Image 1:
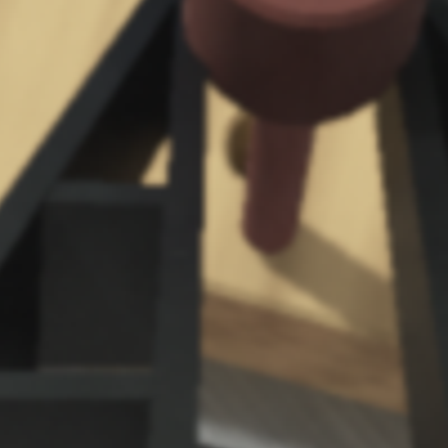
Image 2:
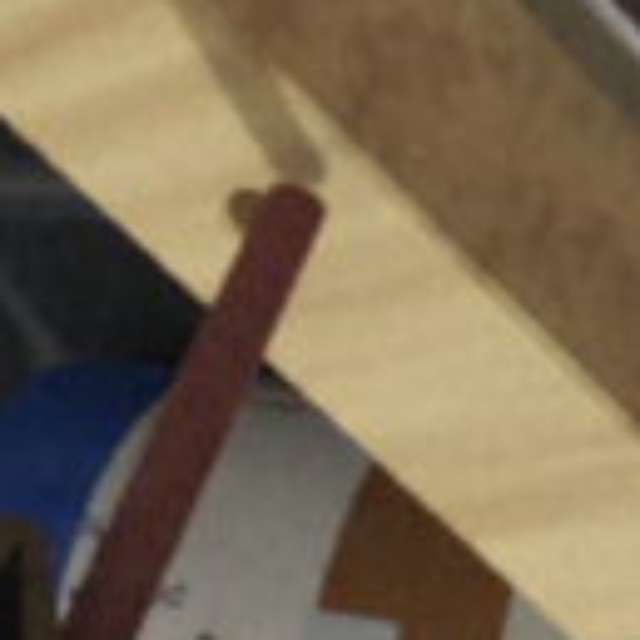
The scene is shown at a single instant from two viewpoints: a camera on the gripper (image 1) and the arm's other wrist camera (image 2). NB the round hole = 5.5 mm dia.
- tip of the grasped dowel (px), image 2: (295, 203)
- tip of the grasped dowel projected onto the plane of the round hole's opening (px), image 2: (306, 180)
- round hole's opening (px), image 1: (265, 145)
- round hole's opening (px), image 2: (262, 221)
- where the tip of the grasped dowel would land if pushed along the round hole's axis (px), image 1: (268, 233)
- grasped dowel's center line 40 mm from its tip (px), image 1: (302, 8)
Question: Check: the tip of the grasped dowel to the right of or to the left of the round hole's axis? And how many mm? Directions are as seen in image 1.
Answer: right, 1 mm
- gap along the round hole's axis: 2 mm
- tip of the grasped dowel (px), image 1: (269, 225)
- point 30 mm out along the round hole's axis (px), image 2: (69, 637)
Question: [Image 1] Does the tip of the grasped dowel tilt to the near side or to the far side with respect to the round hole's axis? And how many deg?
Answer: 0°
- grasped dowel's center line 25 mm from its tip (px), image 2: (133, 555)
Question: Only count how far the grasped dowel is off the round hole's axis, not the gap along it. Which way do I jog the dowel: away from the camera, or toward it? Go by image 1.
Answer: away
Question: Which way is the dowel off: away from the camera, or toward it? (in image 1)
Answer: toward
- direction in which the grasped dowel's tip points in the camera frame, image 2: [0.35, -0.73, 0.59]
